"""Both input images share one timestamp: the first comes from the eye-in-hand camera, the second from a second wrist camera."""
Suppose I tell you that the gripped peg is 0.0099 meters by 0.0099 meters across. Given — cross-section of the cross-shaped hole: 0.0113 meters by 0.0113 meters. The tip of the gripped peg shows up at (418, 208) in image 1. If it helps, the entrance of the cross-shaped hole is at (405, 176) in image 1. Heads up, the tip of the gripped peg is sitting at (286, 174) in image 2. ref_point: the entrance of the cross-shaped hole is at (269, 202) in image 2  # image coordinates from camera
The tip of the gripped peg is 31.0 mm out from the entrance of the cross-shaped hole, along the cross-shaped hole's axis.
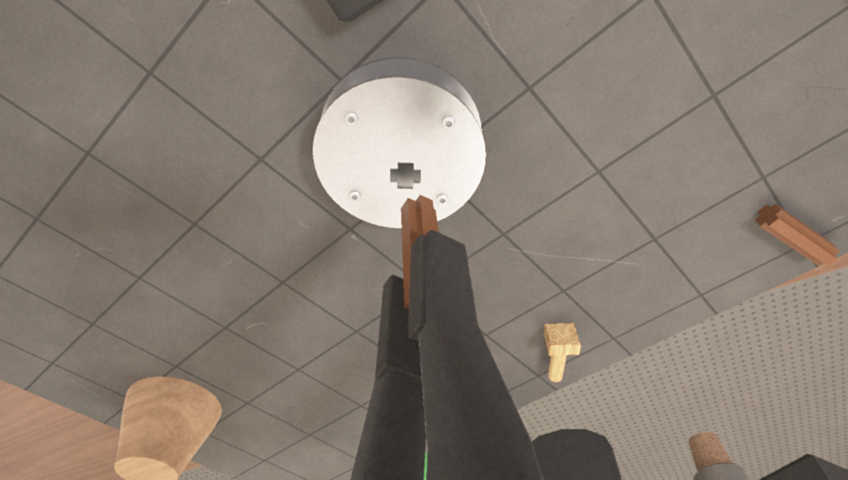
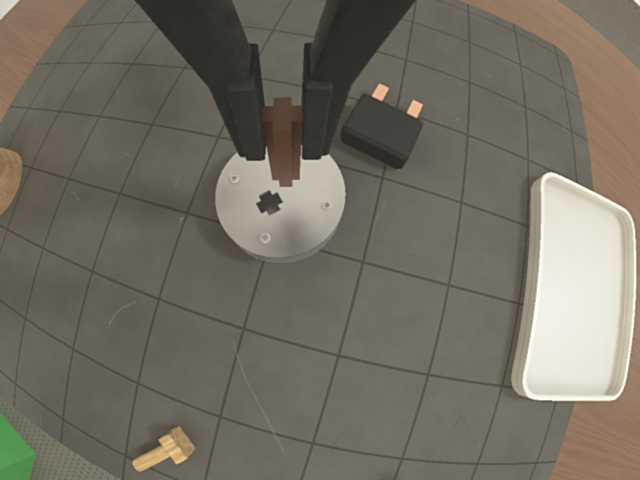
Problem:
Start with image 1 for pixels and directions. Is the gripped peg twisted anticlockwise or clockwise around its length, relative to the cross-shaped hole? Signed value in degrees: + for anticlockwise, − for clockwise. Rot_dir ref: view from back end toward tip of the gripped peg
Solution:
-27

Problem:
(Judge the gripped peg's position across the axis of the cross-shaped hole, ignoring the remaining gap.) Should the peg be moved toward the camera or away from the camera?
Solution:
away from the camera

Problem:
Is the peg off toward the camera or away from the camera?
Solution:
toward the camera

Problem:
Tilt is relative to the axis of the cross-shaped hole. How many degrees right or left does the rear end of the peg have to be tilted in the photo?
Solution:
3° left.

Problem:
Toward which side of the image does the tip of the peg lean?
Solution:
Left
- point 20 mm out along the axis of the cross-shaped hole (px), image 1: (403, 208)
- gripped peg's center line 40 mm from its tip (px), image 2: (282, 116)
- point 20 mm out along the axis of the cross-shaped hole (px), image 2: (264, 185)
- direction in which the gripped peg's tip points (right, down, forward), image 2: [-0.07, 0.18, 0.98]
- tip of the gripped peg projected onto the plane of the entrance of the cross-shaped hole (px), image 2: (289, 202)
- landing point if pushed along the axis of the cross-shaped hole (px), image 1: (419, 157)
